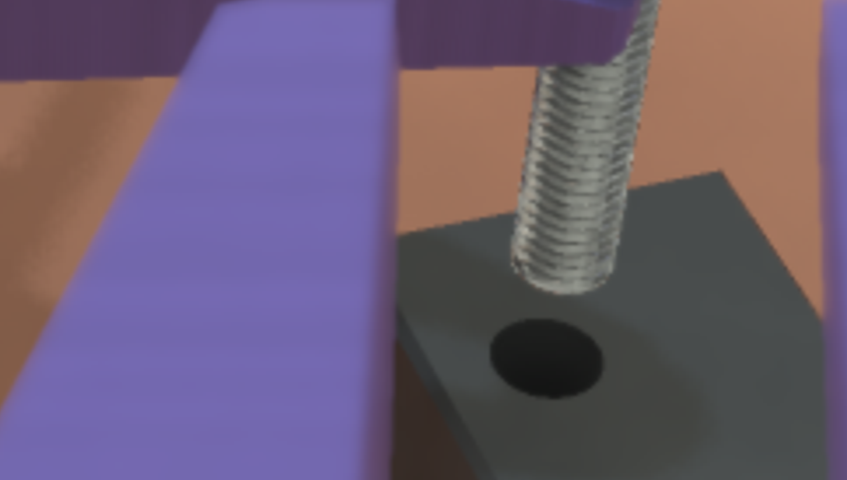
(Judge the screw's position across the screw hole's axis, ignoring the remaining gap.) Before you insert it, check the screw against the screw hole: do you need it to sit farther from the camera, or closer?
Farther
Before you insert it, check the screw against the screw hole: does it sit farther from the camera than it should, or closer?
Closer
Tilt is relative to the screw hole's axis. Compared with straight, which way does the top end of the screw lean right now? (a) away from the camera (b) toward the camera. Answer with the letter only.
b
